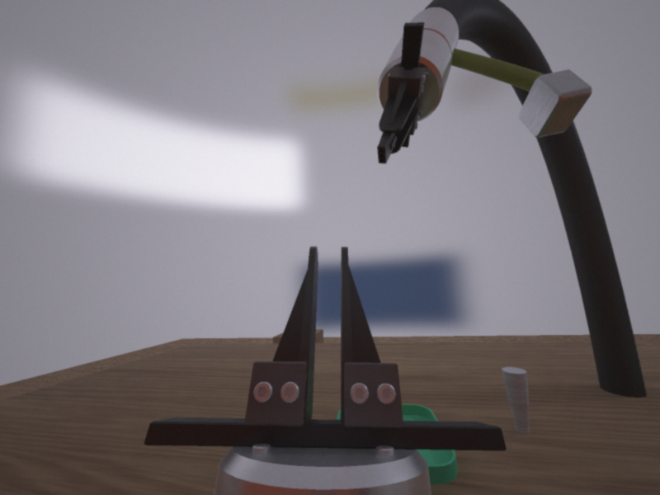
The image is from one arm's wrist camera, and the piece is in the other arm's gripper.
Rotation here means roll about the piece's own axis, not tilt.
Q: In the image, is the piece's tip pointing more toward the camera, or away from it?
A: Toward

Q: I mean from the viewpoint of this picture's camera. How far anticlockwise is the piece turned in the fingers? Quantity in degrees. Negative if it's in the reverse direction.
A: 6
